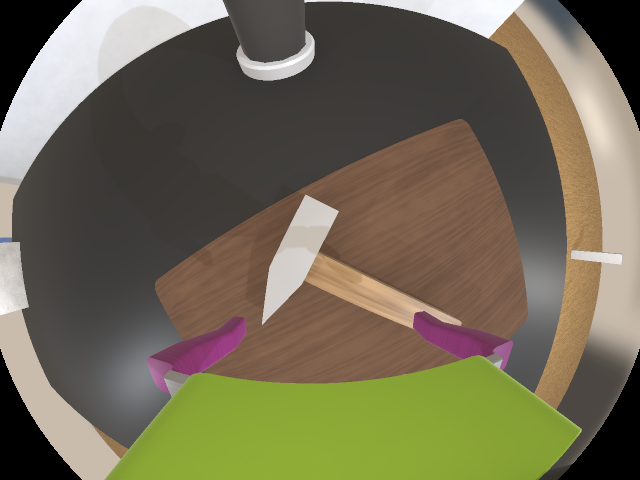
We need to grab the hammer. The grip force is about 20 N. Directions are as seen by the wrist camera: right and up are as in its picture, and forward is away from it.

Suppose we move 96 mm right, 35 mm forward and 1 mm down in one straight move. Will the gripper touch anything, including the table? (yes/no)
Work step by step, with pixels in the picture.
Path of the gripper's tip: (332, 328) to (440, 303)
Height above the table: 68 mm to 36 mm
Nothing is in the way.
Answer: no
